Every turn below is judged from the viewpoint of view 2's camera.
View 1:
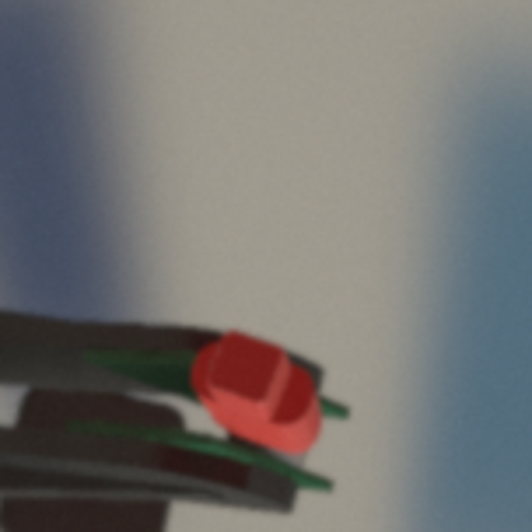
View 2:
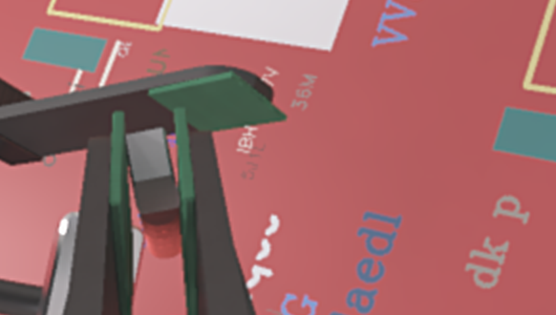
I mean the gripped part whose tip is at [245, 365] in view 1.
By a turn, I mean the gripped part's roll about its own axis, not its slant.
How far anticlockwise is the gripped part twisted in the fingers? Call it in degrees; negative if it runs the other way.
8
